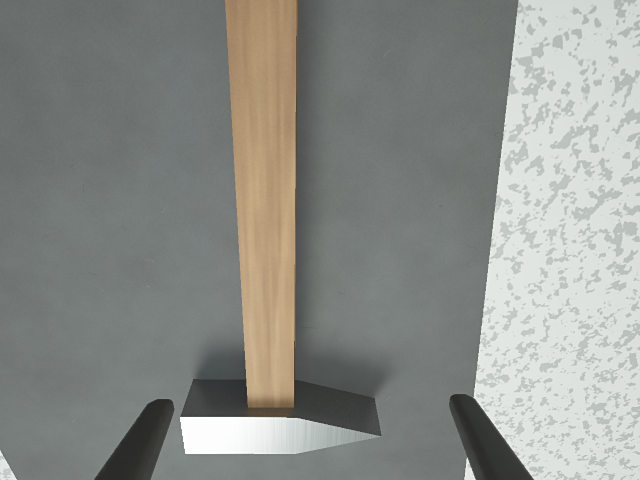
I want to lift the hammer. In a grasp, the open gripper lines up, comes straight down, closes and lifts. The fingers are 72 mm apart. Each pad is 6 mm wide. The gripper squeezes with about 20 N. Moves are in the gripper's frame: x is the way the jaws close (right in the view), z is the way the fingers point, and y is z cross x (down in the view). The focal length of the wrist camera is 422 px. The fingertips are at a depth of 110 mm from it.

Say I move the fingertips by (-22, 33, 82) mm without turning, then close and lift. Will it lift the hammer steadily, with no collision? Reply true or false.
false

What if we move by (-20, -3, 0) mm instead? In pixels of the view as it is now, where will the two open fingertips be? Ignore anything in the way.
(93, 398) and (374, 393)

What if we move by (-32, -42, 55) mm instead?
(106, 184) and (322, 183)
